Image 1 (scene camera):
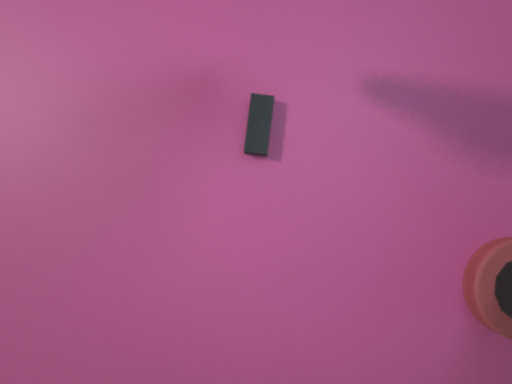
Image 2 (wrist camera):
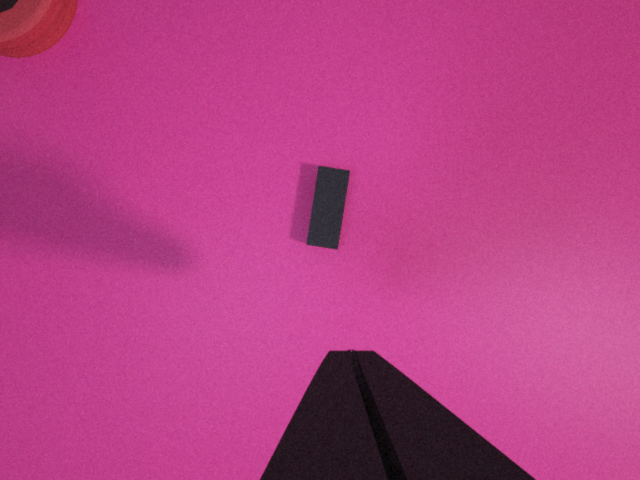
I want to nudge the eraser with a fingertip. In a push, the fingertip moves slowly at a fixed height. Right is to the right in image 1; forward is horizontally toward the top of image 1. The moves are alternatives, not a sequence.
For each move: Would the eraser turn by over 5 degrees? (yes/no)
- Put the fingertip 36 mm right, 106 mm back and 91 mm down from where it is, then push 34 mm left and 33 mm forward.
yes
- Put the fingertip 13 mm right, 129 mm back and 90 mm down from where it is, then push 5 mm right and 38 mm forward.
yes
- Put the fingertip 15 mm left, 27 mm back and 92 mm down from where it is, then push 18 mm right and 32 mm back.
yes
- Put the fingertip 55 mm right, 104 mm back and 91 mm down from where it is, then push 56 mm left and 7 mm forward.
yes
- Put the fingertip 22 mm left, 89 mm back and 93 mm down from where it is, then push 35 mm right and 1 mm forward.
yes
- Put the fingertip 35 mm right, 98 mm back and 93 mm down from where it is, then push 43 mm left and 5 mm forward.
yes
